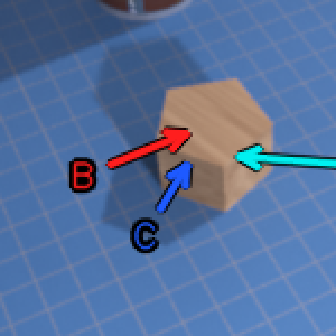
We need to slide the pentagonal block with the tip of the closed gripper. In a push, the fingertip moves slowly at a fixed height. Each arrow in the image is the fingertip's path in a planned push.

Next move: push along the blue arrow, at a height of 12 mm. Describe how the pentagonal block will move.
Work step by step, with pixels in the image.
The push goes from (160, 208) to (186, 165).
In the image, it goes mostly up.
The center of mass is at (212, 143). Projected to the push's height, it's at (213, 151).
The push's line passes left of the center of mass.
Pushing up, left of the center of mass, turns it clockwise.
Answer: It slides, and turns clockwise by about 25° (seen from above).
